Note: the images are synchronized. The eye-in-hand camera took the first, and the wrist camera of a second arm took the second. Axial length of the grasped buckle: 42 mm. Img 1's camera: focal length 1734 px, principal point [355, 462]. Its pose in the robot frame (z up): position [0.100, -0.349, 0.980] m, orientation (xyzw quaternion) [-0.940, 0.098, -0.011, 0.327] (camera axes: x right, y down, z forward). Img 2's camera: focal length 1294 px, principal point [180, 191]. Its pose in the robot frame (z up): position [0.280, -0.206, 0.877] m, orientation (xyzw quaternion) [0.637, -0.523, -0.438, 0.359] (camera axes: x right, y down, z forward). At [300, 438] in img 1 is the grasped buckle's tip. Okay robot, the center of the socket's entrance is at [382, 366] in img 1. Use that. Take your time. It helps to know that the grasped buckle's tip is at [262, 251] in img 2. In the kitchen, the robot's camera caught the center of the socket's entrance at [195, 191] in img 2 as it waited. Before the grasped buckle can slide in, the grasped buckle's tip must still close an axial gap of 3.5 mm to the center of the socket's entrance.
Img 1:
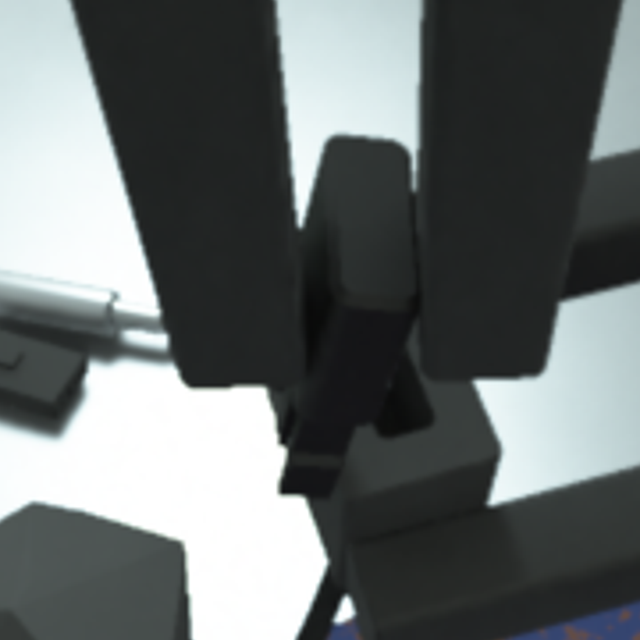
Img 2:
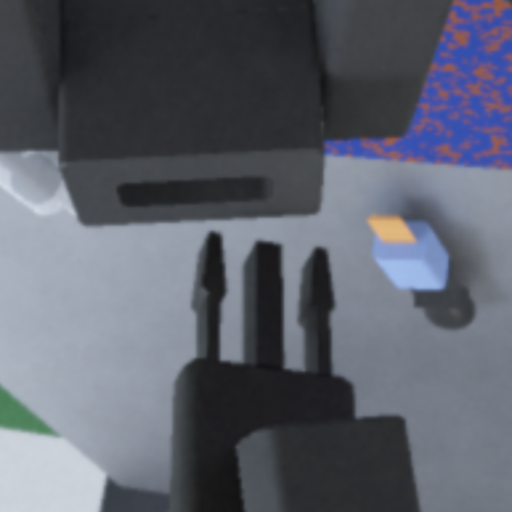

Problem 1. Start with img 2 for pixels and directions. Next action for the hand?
Tilt the grasped buckle's rear end 2.6° right and 10.2° farther from the camera, pivoting on its tip. Roll it 17.2° counterclockwise, as seen from its rear end. Move the grasped buckle 8.6 mm left and 13.5 mm closer to the camera. Then guide it straight in.

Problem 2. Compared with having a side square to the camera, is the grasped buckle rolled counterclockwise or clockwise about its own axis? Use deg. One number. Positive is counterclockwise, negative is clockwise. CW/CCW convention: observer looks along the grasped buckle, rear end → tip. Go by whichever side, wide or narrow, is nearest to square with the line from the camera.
-16.4
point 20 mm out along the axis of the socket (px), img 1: [393, 278]
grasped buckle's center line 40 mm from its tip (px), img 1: [371, 223]
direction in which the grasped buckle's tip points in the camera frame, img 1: [-0.20, 0.53, 0.82]
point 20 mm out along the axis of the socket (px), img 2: [200, 340]
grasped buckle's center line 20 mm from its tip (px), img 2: [263, 384]
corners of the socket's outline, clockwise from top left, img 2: [114, 183], [272, 175], [273, 199], [121, 207]
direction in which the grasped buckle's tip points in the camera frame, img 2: [0.03, -0.83, 0.55]
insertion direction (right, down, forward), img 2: [-0.03, -0.92, 0.40]
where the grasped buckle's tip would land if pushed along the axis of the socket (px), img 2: [261, 227]
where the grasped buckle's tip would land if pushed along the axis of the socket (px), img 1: [300, 452]

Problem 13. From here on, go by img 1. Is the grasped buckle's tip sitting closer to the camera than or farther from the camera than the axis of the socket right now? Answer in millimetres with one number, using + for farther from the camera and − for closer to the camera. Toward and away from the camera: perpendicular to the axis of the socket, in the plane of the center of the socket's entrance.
-13.1

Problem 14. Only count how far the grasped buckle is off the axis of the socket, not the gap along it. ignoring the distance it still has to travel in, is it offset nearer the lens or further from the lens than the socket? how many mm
nearer the lens, 13.1 mm
